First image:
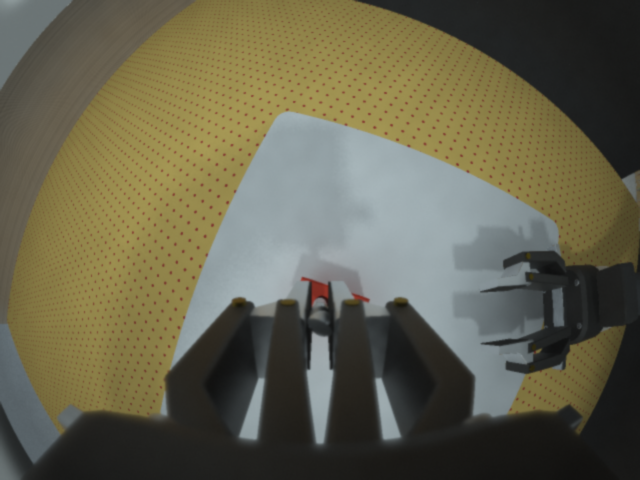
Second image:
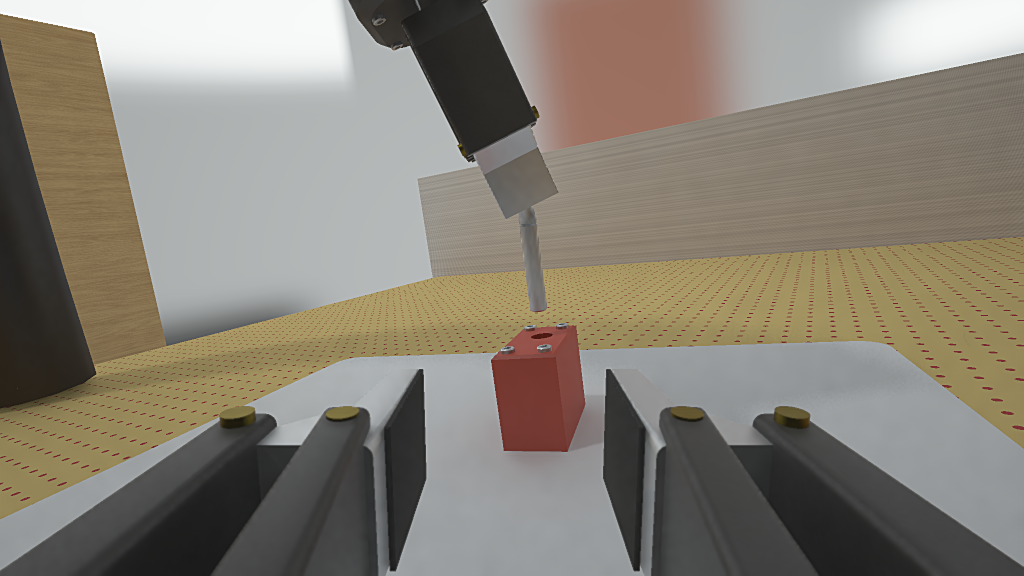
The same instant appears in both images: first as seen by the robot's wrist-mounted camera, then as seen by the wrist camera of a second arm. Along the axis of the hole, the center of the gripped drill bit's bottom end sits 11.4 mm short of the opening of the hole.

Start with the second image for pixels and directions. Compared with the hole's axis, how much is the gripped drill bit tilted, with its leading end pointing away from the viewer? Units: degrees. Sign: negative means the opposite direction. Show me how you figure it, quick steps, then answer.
If it were straight, the gripped drill bit would be seen about 79° from end-on
It's seen about 75° from end-on
Its back end leans 79 - 75 = 4° toward the viewer, so its leading end points away from the viewer
Final answer: +4
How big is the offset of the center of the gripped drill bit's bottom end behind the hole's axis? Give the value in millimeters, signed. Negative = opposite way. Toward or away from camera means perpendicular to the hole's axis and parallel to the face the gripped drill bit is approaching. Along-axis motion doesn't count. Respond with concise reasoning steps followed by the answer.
Leading end at [538, 310], hole at [541, 335]
Gap along the axis ≈ 11.4 mm
Pushed straight in, it lands at [542, 335]
Its miss has a component of 0.2 px away from the viewer
Scale that way ≈ 0.54 px/mm
Offset = 0.2 / 0.54 = 0.4 mm
Final answer: +0.4
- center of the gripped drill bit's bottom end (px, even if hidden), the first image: [319, 304]
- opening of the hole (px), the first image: [321, 303]
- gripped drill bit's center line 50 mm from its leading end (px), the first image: [319, 313]
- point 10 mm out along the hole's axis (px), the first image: [320, 304]
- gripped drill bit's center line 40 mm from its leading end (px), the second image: [527, 219]
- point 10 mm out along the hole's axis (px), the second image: [538, 313]
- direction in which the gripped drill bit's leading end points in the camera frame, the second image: [0.13, 0.97, 0.20]
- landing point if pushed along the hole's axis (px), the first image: [321, 302]
